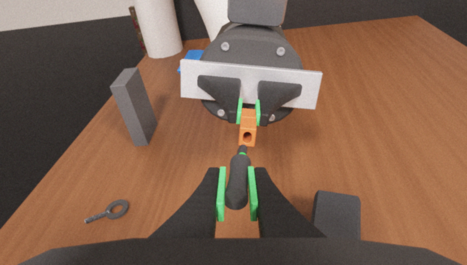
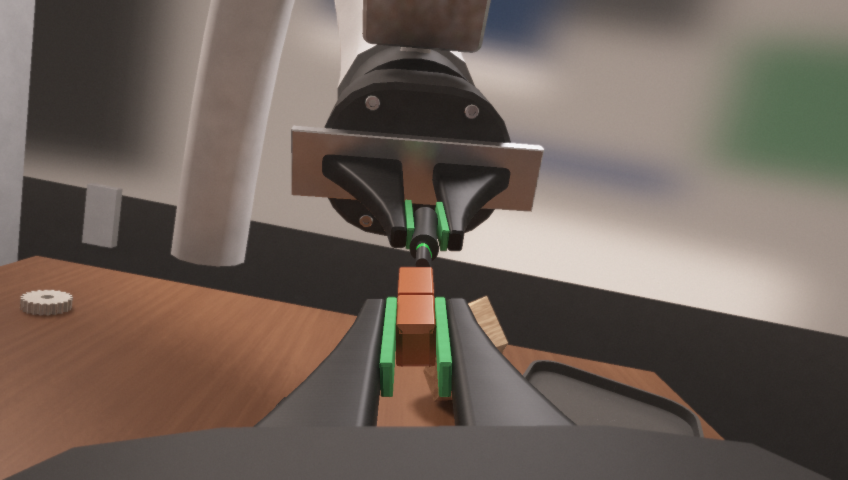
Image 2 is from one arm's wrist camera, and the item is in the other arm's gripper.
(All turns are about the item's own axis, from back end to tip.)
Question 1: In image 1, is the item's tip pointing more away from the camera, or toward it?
away
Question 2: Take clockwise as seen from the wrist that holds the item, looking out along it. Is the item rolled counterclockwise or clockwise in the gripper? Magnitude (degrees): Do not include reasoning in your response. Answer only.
clockwise, 27°
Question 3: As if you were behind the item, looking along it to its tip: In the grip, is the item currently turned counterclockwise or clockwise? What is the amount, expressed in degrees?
clockwise, 27°
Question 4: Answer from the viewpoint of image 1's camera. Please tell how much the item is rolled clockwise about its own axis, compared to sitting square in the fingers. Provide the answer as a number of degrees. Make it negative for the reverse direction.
27
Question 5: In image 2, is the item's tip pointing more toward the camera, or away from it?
toward
